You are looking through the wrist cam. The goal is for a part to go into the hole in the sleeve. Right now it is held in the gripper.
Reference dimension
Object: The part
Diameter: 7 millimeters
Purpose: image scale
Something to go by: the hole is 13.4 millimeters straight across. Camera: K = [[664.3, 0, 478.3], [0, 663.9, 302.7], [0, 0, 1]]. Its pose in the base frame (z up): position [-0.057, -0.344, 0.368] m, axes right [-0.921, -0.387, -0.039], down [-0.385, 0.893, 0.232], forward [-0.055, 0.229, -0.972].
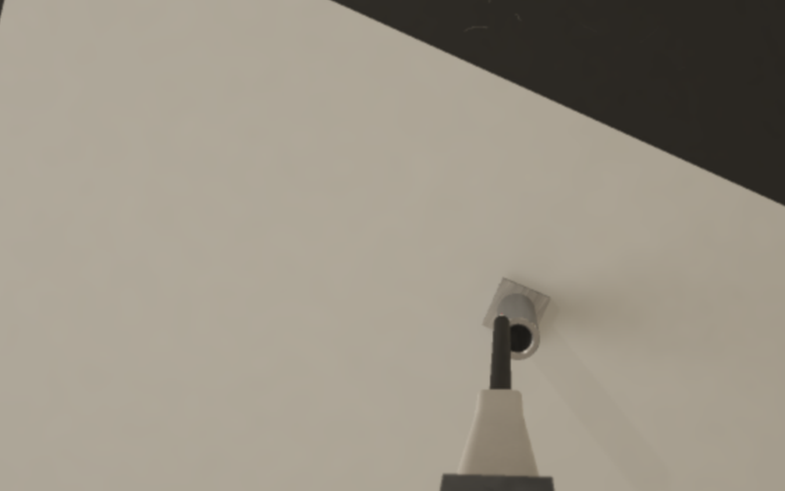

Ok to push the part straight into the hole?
Not yet. Shift the part 0.0069 m to the right and 0.0138 m away from the viewer. Then push it straight in.

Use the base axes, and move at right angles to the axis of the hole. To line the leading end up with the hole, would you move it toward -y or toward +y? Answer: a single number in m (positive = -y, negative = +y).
-0.0096

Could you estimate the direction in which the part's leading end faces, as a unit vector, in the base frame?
[0.00, -0.01, -1.00]

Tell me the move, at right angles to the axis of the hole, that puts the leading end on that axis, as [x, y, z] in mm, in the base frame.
[-12.1, 9.6, 0.0]

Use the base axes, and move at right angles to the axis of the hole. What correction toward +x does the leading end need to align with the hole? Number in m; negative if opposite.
-0.0121

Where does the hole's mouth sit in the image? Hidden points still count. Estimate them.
(517, 339)

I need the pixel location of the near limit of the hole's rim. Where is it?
(517, 325)

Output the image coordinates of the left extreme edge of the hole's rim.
(503, 339)

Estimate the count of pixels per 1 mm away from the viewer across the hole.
2.1

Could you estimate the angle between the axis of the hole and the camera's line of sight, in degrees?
16.6°

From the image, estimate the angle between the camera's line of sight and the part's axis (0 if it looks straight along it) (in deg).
15.0°

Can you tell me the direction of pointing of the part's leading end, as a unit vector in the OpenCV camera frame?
[0.04, -0.24, 0.97]

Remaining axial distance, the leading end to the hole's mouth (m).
0.0065 m

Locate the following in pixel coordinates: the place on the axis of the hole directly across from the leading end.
(518, 343)

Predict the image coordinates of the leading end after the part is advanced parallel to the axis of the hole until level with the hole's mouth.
(502, 310)
